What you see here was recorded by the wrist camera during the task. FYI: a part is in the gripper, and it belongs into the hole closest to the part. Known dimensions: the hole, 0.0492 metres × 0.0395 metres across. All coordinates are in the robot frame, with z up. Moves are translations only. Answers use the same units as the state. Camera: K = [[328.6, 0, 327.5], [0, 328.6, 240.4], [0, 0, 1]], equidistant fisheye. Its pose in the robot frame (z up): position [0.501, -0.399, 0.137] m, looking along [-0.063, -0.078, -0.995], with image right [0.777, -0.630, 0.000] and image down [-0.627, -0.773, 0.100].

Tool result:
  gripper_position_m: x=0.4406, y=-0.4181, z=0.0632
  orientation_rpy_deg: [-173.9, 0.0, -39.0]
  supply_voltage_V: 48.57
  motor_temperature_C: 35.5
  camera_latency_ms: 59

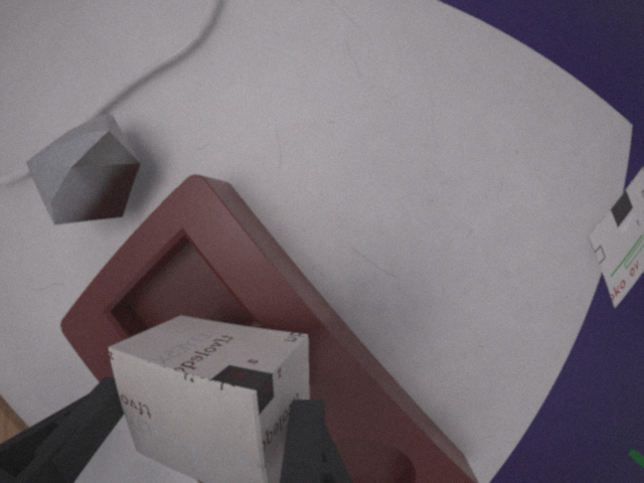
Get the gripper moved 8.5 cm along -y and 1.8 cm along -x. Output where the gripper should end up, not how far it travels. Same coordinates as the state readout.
x=0.4226, y=-0.5031, z=0.0632

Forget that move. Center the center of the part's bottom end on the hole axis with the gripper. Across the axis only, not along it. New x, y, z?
x=0.4273, y=-0.3883, z=0.0632

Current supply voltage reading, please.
48.57 V
